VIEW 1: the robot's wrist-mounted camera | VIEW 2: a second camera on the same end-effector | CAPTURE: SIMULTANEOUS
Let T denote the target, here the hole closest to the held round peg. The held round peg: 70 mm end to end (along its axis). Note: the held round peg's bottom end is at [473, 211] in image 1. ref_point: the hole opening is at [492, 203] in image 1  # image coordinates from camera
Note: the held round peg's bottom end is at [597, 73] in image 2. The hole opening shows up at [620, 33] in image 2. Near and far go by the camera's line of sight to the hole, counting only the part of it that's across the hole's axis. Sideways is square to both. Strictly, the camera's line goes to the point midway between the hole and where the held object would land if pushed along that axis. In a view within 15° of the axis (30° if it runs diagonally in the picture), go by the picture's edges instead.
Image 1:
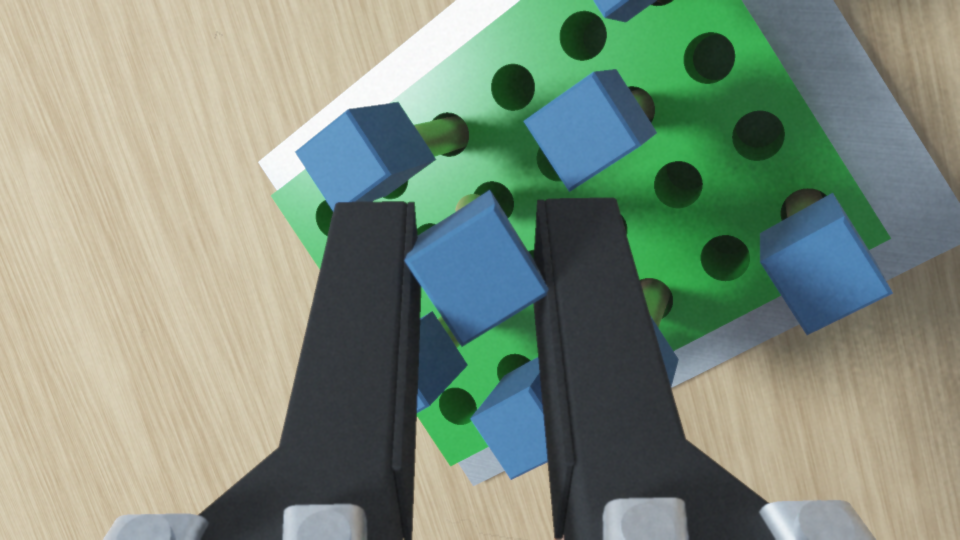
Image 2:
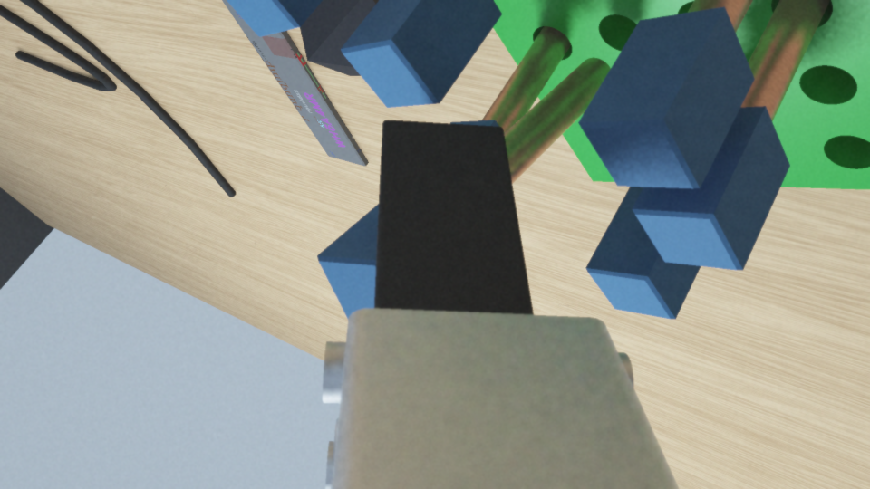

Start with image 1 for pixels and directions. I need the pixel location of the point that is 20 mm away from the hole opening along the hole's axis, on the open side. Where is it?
[460, 221]
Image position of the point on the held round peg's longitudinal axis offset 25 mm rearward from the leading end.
[474, 226]
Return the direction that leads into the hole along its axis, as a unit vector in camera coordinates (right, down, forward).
[0.32, -0.25, 0.91]
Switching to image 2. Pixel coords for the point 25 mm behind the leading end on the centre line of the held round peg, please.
[532, 135]
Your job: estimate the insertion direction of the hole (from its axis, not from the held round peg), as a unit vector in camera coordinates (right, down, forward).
[0.51, -0.79, 0.35]
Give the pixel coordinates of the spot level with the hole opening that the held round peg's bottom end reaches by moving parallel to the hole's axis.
[619, 37]
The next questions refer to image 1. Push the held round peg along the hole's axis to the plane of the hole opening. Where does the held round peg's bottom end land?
[488, 202]
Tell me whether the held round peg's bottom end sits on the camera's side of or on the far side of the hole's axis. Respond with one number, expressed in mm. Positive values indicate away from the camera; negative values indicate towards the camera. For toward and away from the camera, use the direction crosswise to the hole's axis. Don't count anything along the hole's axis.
0.8
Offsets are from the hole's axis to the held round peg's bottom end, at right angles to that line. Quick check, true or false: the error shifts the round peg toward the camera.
False
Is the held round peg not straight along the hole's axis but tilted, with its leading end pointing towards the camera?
no
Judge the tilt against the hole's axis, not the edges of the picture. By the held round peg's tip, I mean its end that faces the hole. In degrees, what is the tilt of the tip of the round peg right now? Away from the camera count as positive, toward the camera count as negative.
+19°
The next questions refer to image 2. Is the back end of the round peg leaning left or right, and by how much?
Left, 9°
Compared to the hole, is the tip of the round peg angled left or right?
Right.
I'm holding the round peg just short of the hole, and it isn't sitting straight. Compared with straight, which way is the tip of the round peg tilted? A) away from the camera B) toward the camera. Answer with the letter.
A
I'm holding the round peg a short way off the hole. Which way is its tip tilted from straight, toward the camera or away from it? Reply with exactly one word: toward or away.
away
